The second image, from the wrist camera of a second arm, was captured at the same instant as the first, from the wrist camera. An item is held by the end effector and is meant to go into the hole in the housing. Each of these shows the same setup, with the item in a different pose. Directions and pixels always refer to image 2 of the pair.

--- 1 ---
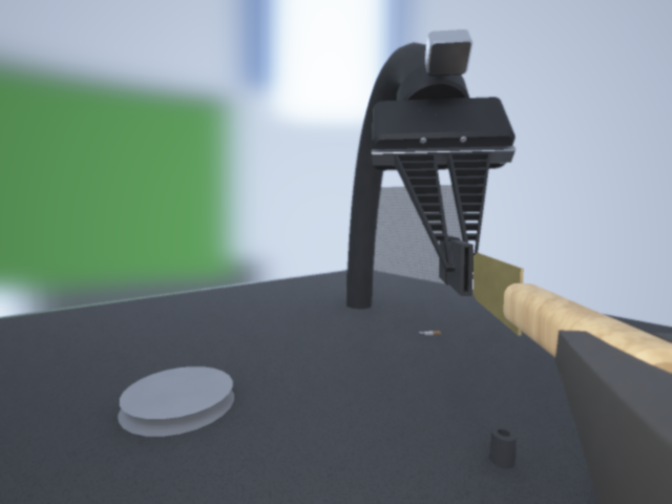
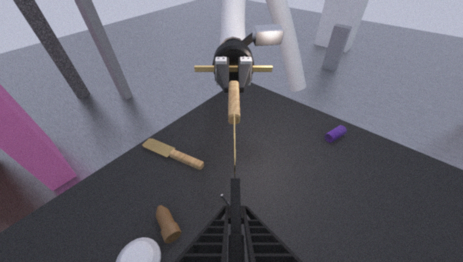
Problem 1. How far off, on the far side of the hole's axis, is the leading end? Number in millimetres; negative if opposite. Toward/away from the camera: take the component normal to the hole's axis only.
0

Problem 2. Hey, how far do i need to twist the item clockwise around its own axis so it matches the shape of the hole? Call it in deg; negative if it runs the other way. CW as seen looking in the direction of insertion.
0

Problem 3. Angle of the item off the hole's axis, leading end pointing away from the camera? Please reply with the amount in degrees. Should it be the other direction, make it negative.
0
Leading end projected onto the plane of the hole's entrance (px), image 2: [235, 188]

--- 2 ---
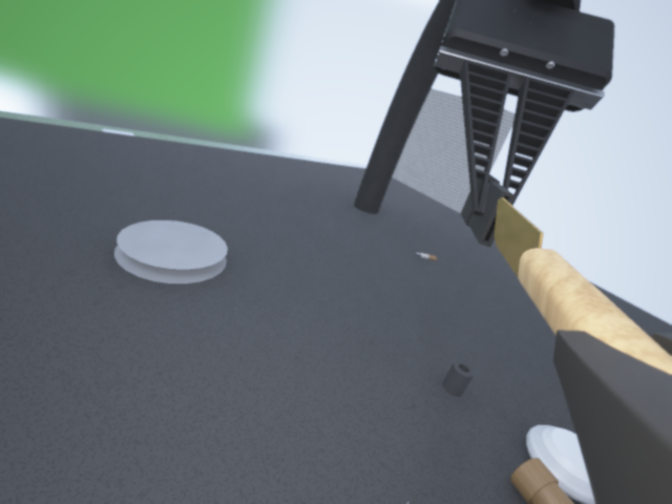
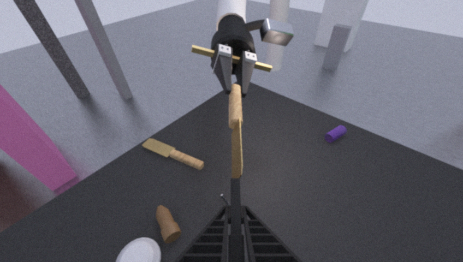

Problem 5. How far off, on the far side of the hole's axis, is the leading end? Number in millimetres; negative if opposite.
-2

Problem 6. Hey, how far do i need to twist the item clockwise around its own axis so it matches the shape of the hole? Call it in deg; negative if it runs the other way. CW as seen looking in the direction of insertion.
18

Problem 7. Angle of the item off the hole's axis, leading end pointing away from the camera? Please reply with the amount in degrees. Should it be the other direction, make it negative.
0
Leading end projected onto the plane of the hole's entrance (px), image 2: [237, 187]

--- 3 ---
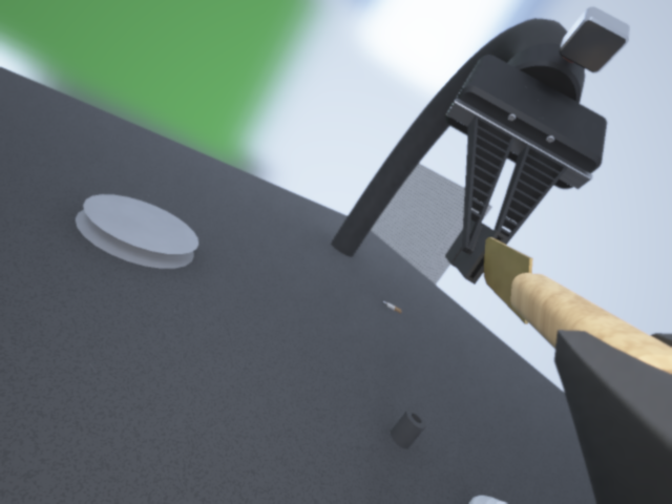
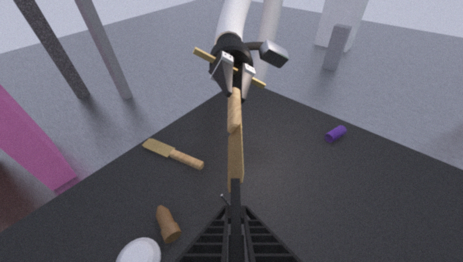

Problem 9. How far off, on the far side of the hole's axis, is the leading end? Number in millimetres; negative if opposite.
0

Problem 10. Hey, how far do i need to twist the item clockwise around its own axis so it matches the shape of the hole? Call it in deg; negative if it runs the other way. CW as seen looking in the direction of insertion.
31

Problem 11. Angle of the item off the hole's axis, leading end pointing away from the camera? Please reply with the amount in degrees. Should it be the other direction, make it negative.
0
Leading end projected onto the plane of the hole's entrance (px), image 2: [235, 188]

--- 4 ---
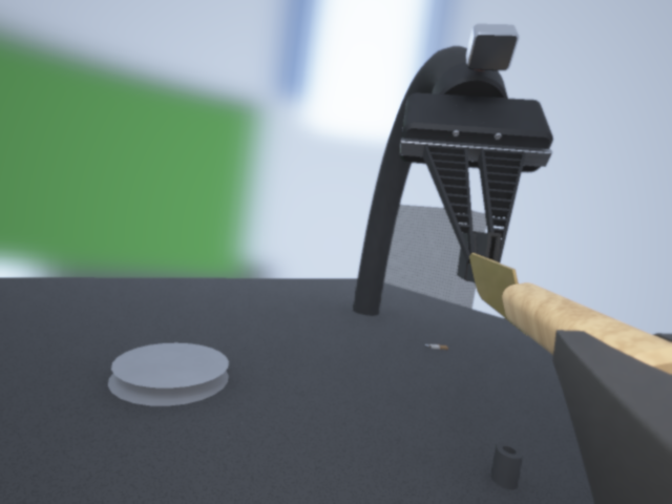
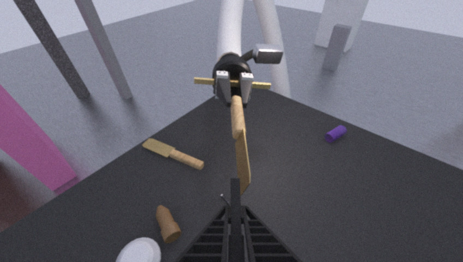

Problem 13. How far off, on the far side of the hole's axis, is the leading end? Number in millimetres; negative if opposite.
9

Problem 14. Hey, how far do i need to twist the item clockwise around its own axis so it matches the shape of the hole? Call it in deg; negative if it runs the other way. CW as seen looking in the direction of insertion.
20

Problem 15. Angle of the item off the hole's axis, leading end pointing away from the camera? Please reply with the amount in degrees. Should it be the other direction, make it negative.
-3
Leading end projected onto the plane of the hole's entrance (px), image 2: [245, 193]

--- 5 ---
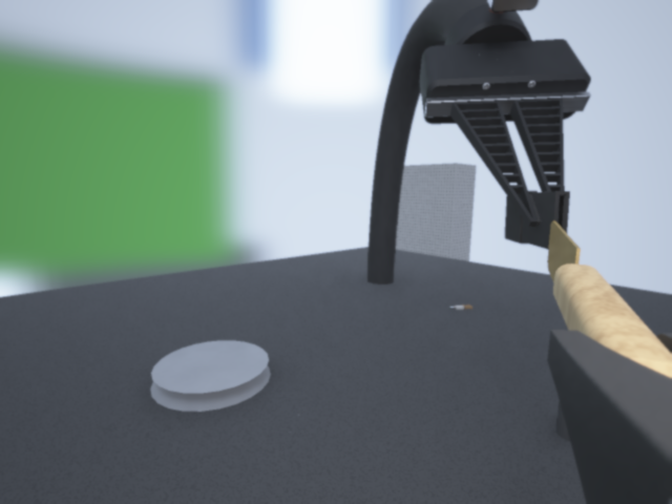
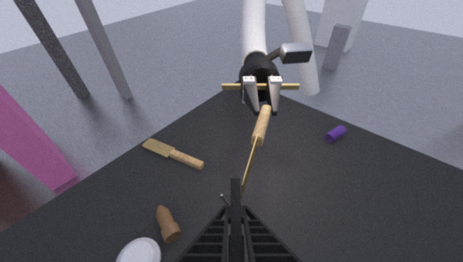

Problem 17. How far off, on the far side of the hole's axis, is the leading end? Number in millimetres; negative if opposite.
12

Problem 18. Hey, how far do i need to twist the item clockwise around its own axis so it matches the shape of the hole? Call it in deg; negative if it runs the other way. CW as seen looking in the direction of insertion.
0

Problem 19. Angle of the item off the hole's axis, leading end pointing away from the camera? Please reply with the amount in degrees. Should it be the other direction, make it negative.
-7
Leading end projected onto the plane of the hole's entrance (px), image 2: [241, 194]

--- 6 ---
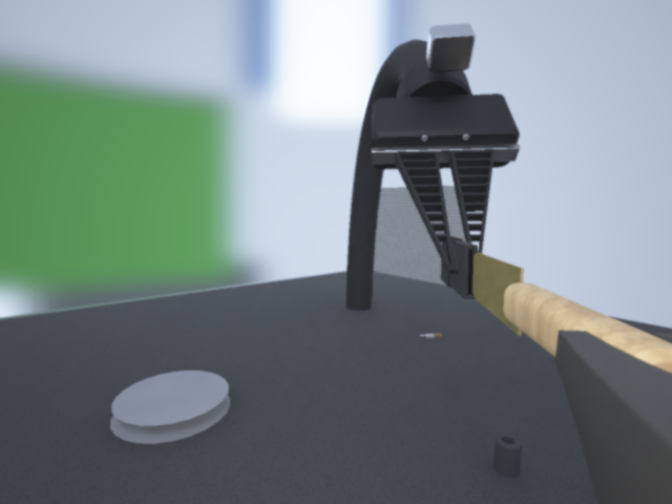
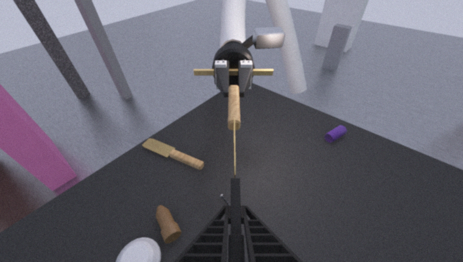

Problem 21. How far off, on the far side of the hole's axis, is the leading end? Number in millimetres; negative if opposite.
0

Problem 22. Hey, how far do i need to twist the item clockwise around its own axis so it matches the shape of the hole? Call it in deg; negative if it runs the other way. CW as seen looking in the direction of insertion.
0

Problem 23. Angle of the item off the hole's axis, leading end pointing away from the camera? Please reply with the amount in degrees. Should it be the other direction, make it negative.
0
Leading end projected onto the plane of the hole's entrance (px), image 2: [235, 188]
